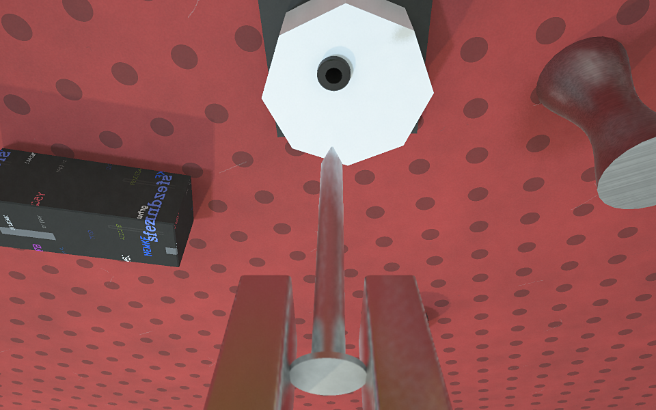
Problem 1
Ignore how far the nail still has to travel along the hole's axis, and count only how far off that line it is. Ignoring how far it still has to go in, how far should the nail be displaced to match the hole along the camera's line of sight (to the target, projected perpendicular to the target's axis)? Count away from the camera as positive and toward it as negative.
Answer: -1 mm
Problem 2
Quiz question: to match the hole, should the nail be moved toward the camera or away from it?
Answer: Toward it
